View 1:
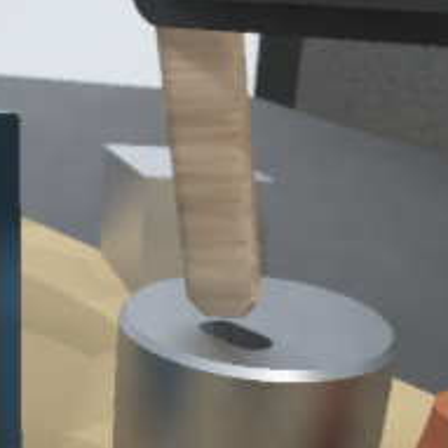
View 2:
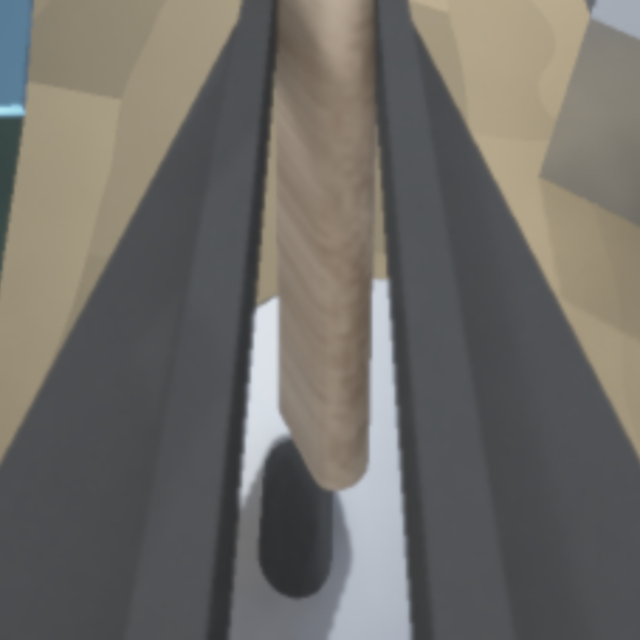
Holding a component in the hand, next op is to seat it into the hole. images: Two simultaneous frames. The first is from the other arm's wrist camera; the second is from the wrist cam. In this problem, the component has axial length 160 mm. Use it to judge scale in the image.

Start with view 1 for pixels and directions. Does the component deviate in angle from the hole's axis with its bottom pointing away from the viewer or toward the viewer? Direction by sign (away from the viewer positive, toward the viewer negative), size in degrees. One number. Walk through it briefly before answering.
If it were straight, the component would be seen about 70° from end-on
It's seen about 65° from end-on
Its top leans 70 - 65 = 5° toward the viewer, so its bottom points away from the viewer
=> 5
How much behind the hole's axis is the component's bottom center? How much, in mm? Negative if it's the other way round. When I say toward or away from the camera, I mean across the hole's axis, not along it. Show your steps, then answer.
View 1: bottom at (225,313), hole at (235,334)
View 2: bottom at (321,453), hole at (296,513)
Let g be the gap along the axis, d the offset away from view 1's camera, and s the offset to the right in view 1
s ≈ -2.5 mm
In view 1 it looks 4.3 mm out along the axis: 0.93 g + 0.36 d = 4.3
In view 2 it looks 1.1 mm across the axis (right is positive): 0.55 d + 0.83 s = 1.1
Solving: g = 2.4 mm, d = 5.8 mm
=> 5.8
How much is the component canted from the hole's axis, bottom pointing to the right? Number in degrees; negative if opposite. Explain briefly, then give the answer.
Bottom at (225,313)
50 mm back along its center line: (202,66)
If it were straight, that would be at (250,64)
The difference has a component of 46.1 px to the left
At about 5.37 px/mm, that's 46.1 / 5.37 = 8.6 mm
Its top leans asin(8.6 / 50) = 10° that way, so its bottom points to the right
=> 10
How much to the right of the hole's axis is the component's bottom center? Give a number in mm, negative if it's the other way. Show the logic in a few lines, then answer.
Bottom at (225,313), hole at (235,334)
Gap along the axis ≈ 2.4 mm
Pushed straight in, it lands at (224,323)
Its miss has a component of 12.0 px to the left
Scale that way ≈ 4.74 px/mm
Offset = 12.0 / 4.74 = 2.5 mm
=> -2.5
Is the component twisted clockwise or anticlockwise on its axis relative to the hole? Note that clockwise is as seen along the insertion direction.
Anticlockwise
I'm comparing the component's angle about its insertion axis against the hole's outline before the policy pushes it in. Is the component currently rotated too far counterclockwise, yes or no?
Yes.
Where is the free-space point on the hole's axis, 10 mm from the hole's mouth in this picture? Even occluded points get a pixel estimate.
(240,288)
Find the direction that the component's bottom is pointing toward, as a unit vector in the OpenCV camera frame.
[0.07, 0.88, 0.47]
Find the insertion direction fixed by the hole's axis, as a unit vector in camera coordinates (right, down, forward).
[-0.10, 0.92, 0.37]
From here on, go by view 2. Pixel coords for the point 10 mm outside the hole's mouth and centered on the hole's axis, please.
(312,455)
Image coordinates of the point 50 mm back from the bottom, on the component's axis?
(324,120)
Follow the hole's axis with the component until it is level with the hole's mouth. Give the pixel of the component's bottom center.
(318,466)
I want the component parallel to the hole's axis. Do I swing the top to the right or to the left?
Right
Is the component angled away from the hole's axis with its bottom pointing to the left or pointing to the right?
Right
